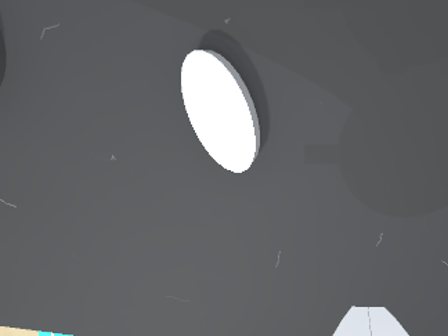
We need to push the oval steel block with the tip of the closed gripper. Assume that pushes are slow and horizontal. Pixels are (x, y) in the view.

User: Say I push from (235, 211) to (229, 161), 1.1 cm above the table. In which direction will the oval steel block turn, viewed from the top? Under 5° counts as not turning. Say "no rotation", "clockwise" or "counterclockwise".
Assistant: no rotation
